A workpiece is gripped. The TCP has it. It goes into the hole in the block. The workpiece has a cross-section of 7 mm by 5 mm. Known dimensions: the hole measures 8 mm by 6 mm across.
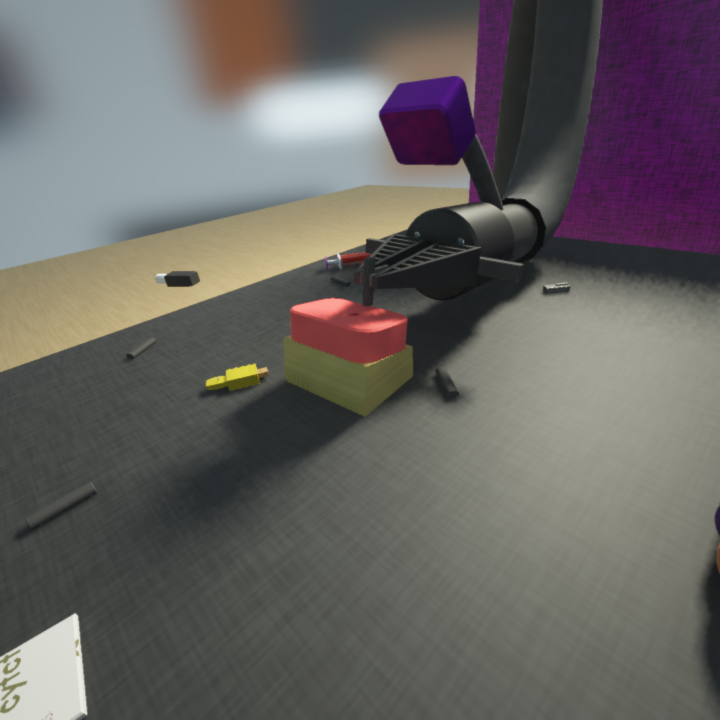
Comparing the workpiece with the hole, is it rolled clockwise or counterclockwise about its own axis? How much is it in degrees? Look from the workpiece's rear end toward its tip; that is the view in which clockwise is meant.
Unclear from this view: somewhere between 31° clockwise and 9° counterclockwise. I'd look again from closer, or from another side.
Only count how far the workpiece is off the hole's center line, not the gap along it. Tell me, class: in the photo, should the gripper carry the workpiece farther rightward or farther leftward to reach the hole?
It should carry it farther leftward.
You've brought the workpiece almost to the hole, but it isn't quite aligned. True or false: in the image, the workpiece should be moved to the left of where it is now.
True
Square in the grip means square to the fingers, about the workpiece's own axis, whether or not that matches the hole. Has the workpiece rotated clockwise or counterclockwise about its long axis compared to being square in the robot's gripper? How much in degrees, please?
Unclear from this view: probably between 19° clockwise and 20° counterclockwise. A closer look or another angle would help.
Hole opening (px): [354, 314]
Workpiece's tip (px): [367, 304]
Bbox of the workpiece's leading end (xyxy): [362, 303, 372, 306]
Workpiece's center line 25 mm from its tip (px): [369, 261]
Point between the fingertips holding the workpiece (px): [365, 280]
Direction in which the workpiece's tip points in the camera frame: [-0.04, 0.89, 0.45]
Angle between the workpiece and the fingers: 87°
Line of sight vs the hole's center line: 75°
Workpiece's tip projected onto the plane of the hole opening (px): [367, 314]
